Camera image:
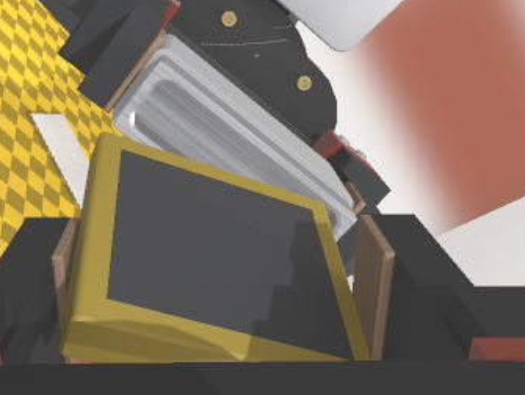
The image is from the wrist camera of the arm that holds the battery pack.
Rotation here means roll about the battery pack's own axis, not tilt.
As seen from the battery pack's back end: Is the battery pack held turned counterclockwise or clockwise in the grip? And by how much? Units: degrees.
clockwise, 22.7°
